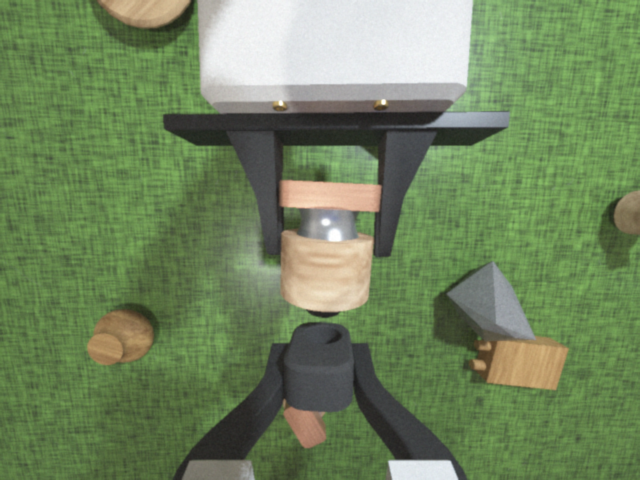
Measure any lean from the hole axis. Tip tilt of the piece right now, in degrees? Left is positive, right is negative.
+2.2°
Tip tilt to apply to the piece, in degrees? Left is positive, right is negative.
-2.2°
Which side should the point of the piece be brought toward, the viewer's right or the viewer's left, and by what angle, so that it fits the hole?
The viewer's right, 2.2°
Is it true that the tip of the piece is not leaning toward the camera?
Yes
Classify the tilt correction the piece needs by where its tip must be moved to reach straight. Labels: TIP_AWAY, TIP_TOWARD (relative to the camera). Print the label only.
TIP_TOWARD
